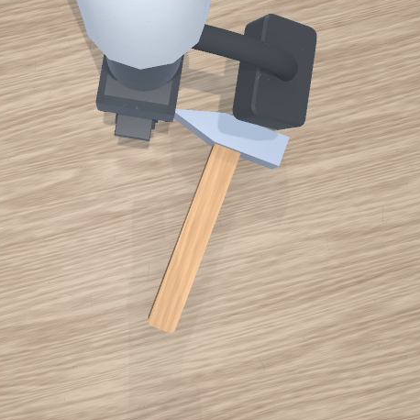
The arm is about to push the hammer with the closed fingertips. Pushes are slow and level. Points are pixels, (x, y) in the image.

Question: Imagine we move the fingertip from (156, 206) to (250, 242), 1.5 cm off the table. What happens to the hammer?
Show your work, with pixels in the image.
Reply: In the image, it goes mostly right.
The center of mass is at (231, 146).
The push's line passes below the center of mass.
Pushing right, below the center of mass, turns it counterclockwise.
Answer: It slides, and turns counterclockwise by about 45° (seen from above).
